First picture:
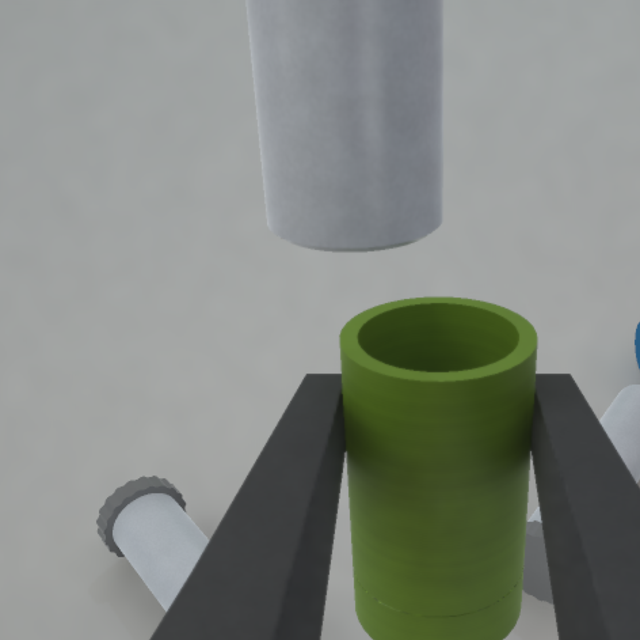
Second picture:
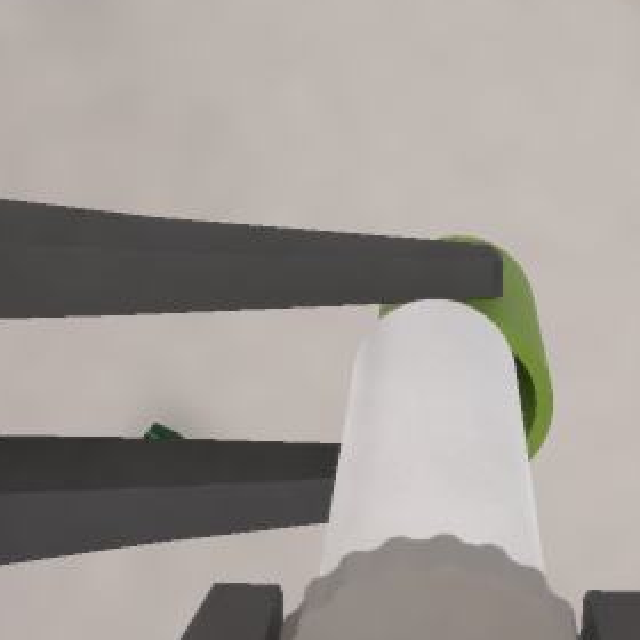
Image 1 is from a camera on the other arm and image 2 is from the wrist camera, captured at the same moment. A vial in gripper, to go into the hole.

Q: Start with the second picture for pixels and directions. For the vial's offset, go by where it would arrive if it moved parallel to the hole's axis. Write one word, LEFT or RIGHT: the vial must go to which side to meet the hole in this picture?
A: RIGHT
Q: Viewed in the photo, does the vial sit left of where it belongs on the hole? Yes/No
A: Yes
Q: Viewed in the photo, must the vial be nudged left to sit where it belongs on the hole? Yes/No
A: No
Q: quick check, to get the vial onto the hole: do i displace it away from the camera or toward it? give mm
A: away from the camera, 11.9 mm
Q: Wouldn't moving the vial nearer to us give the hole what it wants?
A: No
